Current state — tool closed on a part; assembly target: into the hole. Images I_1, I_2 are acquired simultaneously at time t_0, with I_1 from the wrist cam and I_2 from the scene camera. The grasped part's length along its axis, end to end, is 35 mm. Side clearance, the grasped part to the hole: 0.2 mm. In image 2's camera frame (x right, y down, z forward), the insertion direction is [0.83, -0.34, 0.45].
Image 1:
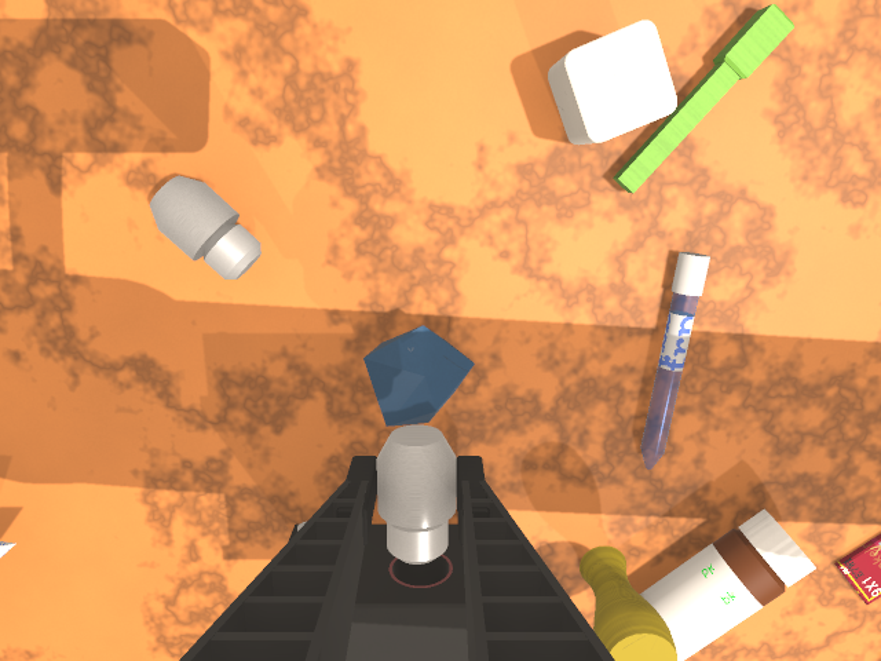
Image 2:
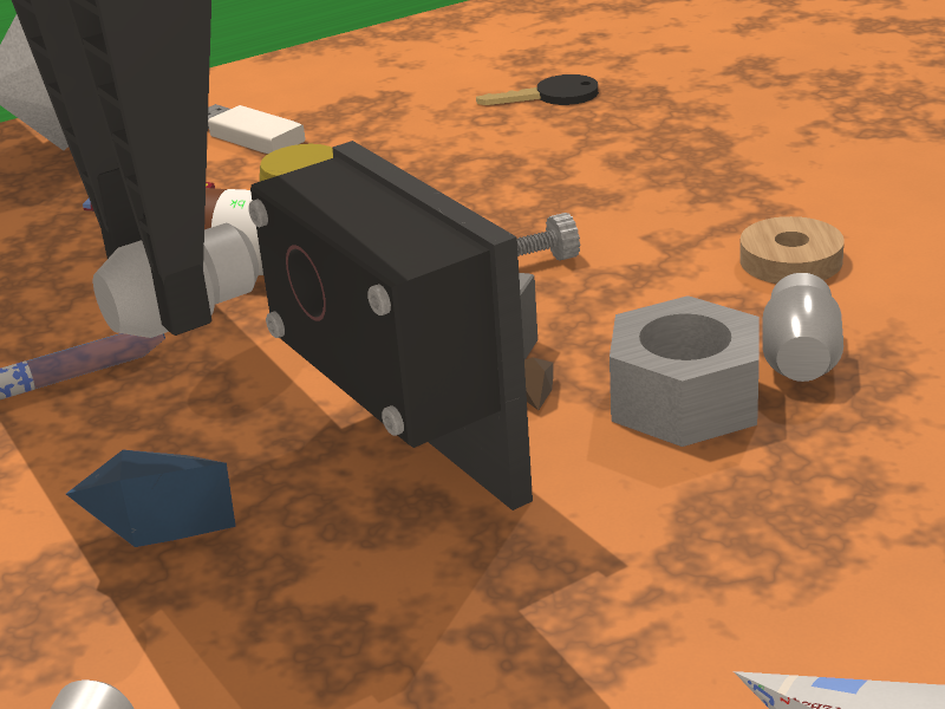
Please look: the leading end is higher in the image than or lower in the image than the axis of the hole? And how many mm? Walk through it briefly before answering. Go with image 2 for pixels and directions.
Leading end at (246,254), hole at (305,283)
Gap along the axis ≈ 14.2 mm
Pushed straight in, it lands at (299,236)
Its miss has a component of 46.2 px up in the image
Scale that way ≈ 4.16 px/mm
Offset = 46.2 / 4.16 = 11.1 mm
=> 11.1 mm higher

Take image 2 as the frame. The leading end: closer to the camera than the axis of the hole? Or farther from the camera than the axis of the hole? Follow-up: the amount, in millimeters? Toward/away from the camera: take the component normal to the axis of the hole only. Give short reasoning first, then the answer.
Image 2: leading end at (246,254), hole at (305,283)
Image 1: leading end at (417,551), hole at (420,567)
Let g be the gap along the axis, d the offset away from image 2's camera, and s the offset downward in image 2
s ≈ -11.1 mm
In image 2 it looks 10.6 mm out along the axis: 0.93 g + 0.37 d + 0.01 s = 10.6
In image 1 it looks -0.9 mm across the axis (right is positive): 0.89 d - 0.46 s = -0.9
Solving: g = 14.2 mm, d = -6.7 mm
=> 6.7 mm closer
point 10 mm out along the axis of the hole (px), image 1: (420,539)
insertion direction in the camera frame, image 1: [0.00, 0.97, 0.25]
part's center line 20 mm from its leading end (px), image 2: (168,281)
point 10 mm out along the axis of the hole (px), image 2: (269,296)
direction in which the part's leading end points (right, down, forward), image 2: [0.83, -0.34, 0.45]
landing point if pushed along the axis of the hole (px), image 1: (418,595)
